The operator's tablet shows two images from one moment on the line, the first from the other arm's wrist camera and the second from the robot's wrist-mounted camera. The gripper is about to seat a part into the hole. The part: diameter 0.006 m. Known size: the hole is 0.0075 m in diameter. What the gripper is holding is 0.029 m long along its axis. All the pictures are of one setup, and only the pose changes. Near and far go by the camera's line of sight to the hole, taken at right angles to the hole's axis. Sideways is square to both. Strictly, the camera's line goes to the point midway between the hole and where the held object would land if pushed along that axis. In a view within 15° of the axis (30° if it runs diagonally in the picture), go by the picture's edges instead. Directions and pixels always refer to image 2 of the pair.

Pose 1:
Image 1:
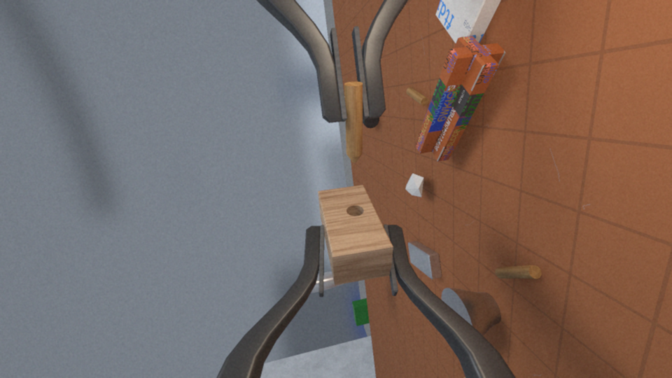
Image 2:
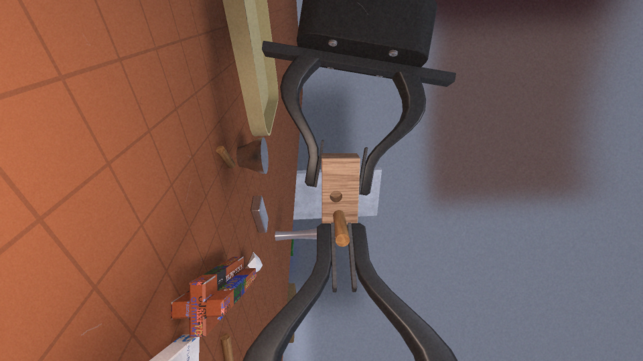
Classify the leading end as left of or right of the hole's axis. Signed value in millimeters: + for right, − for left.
0.0
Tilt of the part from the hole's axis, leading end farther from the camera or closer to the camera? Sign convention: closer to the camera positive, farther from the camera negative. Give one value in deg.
0
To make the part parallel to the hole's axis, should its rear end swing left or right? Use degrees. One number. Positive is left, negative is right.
0
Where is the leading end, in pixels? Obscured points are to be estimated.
(338, 212)
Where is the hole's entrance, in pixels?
(336, 196)
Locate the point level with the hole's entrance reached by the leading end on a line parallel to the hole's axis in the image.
(336, 196)

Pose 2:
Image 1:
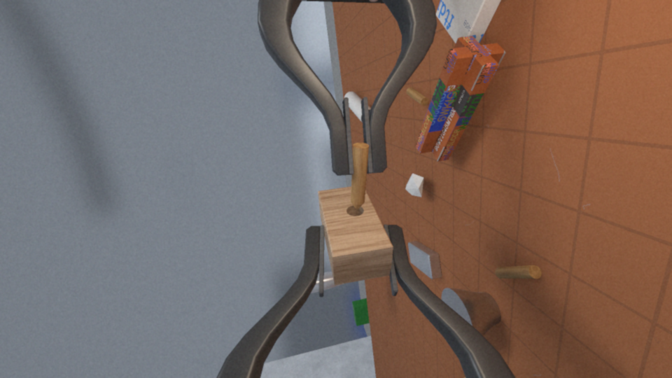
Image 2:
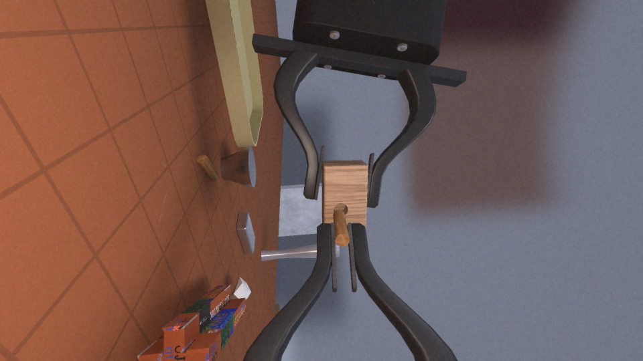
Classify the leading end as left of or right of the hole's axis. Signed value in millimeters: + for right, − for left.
-1.6
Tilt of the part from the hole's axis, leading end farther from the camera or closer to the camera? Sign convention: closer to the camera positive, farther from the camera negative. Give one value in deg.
2
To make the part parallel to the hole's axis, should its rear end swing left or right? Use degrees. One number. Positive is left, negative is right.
-5
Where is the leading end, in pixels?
(338, 212)
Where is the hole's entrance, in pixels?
(340, 210)
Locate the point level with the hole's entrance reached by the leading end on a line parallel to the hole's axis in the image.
(338, 212)

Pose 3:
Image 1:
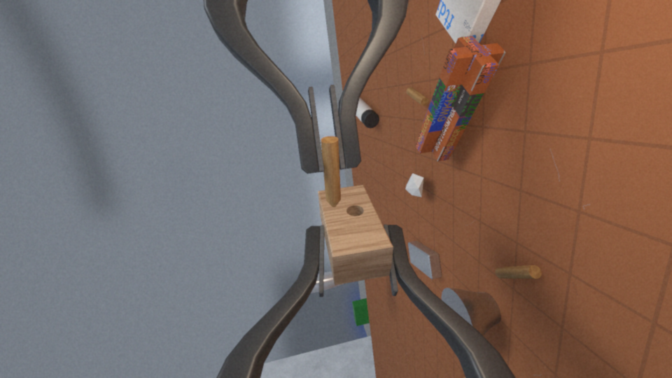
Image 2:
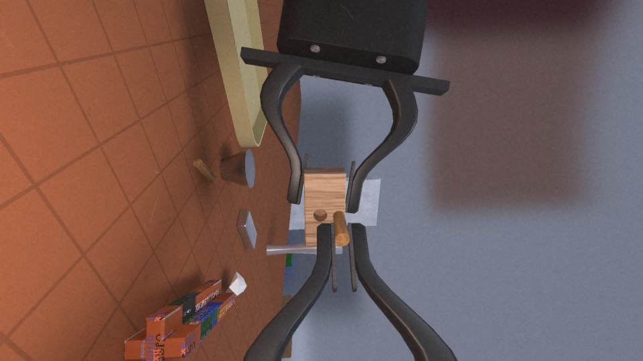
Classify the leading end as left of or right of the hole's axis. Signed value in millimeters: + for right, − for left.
9.7
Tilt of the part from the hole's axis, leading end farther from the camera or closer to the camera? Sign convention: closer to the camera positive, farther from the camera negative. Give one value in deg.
0
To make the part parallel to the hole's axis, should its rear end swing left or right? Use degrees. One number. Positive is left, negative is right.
0
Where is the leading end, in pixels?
(338, 213)
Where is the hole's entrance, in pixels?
(320, 215)
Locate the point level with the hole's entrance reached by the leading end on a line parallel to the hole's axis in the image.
(337, 208)

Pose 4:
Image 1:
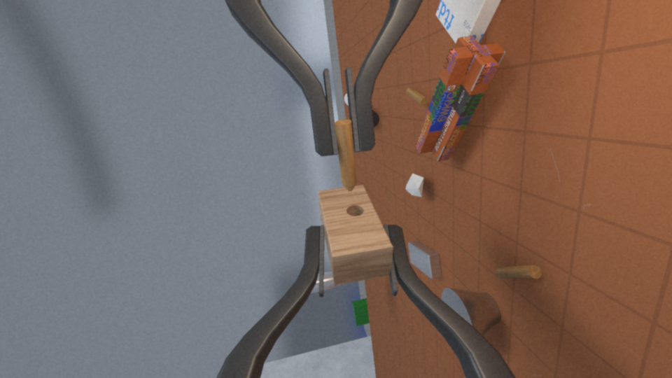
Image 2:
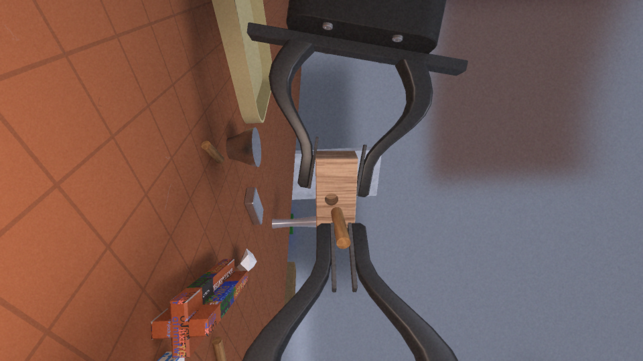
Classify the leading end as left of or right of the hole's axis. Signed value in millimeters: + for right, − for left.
1.9
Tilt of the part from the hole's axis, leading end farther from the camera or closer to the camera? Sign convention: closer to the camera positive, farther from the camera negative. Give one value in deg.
3
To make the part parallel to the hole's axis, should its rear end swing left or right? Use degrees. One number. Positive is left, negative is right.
3
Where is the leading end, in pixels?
(335, 208)
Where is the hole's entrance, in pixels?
(331, 199)
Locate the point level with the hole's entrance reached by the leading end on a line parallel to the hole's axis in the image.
(334, 199)

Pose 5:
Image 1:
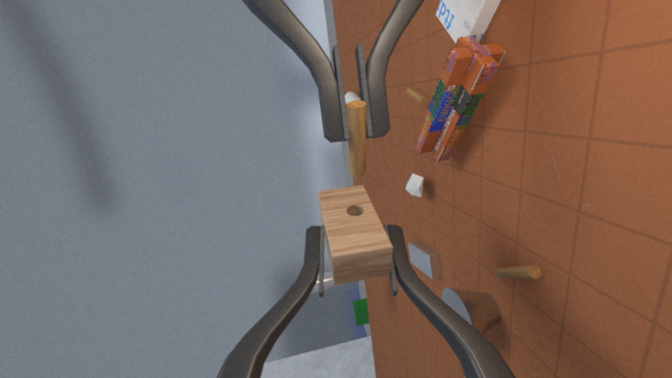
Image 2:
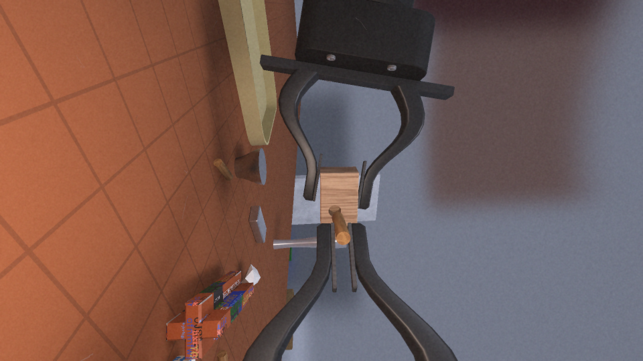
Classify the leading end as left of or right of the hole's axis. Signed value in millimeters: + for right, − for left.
1.0
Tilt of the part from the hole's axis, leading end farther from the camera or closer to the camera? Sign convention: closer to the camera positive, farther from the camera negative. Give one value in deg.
-4
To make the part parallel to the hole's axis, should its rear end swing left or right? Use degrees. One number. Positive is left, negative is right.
2
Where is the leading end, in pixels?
(337, 215)
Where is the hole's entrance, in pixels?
(334, 211)
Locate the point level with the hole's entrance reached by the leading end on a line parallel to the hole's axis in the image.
(335, 201)
